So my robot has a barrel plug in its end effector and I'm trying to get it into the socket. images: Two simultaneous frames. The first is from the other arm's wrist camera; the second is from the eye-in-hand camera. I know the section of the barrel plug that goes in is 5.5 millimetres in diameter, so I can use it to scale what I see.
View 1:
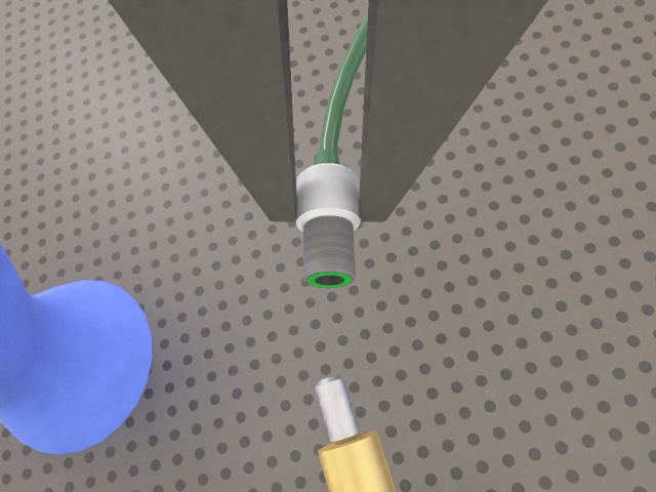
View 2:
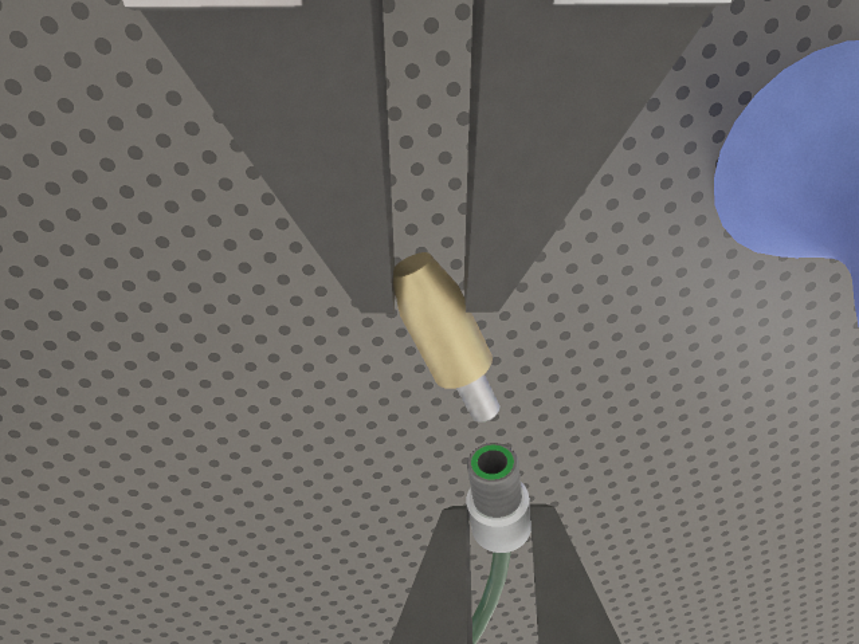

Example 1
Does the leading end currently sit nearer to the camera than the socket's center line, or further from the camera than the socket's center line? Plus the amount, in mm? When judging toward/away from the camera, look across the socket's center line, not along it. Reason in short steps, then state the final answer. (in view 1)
View 1: leading end at [328, 377], socket at [329, 280]
View 2: leading end at [487, 414], socket at [492, 461]
Let g be the gap along the axis, d the offset away from view 1's camera, and s the offset to the right in view 1
s ≈ -0.7 mm
In view 1 it looks 17.2 mm out along the axis: 0.94 g + 0.35 d = 17.2
In view 2 it looks 8.4 mm out along the axis: 0.61 g + 0.79 d + 0.07 s = 8.4
Solving: g = 20.1 mm, d = -4.8 mm
=> Nearer, 4.8 mm
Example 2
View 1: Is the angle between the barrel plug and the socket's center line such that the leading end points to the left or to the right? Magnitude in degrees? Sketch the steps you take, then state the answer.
Leading end at [328, 377]
10 mm back along its center line: [345, 435]
If it were straight, that would be at [329, 438]
The difference has a component of 16.5 px to the right
At about 5.87 px/mm, that's 16.5 / 5.87 = 2.8 mm
Its rear end leans asin(2.8 / 10) = 16° that way, so its leading end points to the left
=> Left, 16°
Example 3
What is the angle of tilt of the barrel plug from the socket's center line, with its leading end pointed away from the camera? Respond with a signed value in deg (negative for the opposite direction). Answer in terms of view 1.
-9
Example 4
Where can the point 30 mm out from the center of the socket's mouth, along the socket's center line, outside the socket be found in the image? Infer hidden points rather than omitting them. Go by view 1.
[332, 438]
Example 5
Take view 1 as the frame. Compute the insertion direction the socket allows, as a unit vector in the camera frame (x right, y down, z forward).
[-0.02, -0.91, 0.41]
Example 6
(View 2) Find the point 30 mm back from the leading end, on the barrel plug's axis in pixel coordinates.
[417, 276]
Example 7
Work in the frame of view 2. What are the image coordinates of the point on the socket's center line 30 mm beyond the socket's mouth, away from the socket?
[477, 355]
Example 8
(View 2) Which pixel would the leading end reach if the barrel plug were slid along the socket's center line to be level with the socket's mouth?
[496, 482]
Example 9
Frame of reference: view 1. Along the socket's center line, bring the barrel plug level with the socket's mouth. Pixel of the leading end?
[326, 271]
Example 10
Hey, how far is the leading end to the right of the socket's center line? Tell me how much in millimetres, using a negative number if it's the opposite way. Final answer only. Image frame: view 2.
0.2
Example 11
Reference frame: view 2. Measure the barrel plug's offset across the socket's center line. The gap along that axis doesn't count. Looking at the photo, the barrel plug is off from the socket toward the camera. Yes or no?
Yes
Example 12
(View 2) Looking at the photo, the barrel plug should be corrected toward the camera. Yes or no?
No
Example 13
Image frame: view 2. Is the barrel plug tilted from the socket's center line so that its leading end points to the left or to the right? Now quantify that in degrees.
Right, 15°
